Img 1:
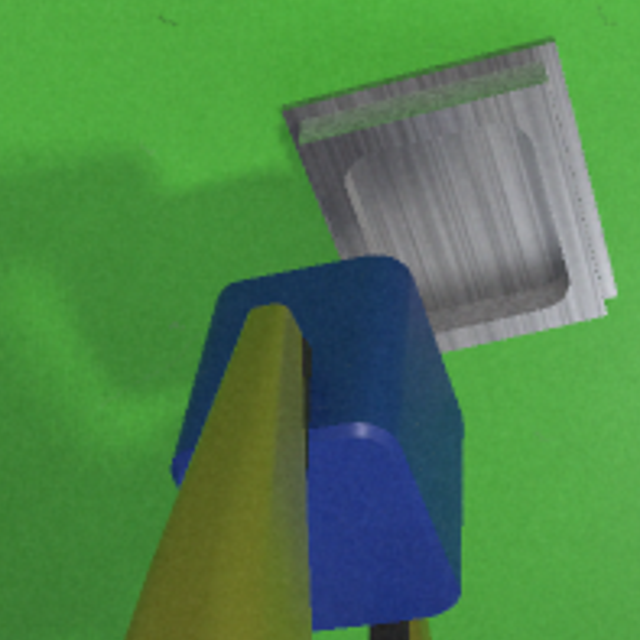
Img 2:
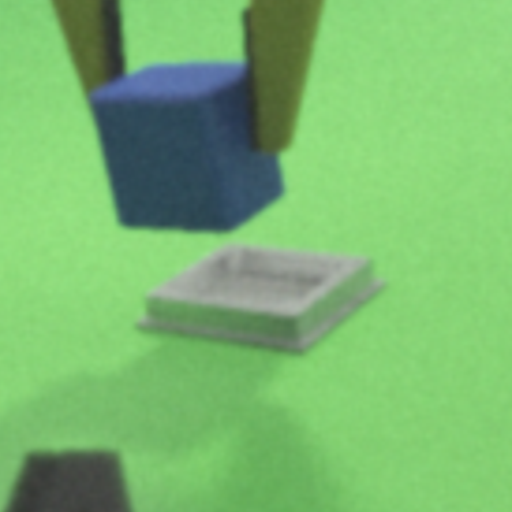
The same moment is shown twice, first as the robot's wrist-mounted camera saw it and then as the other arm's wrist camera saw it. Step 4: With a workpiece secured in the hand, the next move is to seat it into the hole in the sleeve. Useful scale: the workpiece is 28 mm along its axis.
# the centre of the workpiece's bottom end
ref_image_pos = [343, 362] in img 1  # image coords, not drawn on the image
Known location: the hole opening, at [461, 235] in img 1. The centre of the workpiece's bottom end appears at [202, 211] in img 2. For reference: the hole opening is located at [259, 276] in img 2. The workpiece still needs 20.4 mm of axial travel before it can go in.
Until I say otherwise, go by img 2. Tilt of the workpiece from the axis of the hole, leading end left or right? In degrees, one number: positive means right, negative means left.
3

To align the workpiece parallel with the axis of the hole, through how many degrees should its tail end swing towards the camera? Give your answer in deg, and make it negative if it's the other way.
-1

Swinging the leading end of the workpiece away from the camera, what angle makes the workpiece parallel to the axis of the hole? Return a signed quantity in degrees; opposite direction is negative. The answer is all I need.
-1

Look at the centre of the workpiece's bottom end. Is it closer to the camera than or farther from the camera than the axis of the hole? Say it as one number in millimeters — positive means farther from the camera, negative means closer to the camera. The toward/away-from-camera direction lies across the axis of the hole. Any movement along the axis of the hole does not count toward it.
-12

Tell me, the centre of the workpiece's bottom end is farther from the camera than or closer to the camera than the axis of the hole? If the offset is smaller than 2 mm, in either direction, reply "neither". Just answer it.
closer

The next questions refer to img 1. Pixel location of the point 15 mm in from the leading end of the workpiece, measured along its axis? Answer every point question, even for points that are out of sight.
[331, 452]

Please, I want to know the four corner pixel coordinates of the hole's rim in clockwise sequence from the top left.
[336, 162], [525, 115], [575, 301], [405, 340]

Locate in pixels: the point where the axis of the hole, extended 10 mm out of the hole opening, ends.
[465, 283]

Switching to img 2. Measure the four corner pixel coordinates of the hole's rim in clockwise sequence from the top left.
[168, 290], [231, 249], [349, 262], [289, 306]

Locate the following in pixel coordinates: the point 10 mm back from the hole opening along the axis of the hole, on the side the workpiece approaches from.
[252, 232]

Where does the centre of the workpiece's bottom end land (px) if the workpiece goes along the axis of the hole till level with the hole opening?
[216, 303]

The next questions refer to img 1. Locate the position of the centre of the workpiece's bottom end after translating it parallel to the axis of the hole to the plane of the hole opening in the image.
[349, 257]
